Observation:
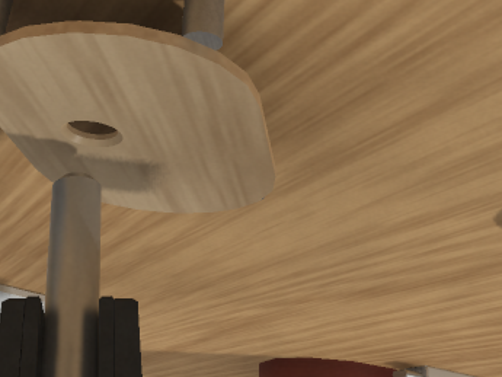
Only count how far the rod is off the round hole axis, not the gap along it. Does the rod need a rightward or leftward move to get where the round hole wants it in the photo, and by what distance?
Rightward, 1.1 mm
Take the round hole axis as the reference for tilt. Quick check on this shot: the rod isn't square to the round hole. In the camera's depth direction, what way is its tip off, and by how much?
Away from the camera, 7.8°
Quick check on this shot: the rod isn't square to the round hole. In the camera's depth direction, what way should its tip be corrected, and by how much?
Toward the camera, 7.8°
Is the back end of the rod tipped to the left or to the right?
right
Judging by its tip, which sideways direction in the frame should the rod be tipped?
Right
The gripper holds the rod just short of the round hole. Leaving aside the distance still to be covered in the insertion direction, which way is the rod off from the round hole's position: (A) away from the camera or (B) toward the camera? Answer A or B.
A
